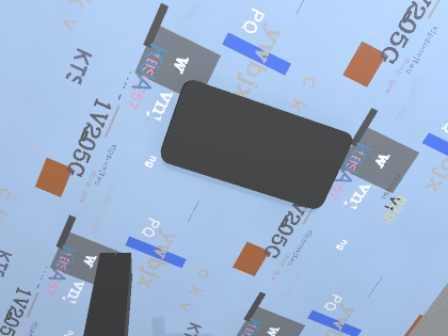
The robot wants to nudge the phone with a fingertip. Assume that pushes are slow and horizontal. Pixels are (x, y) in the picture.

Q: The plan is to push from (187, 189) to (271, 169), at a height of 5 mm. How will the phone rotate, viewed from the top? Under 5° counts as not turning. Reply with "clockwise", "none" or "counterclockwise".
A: counterclockwise
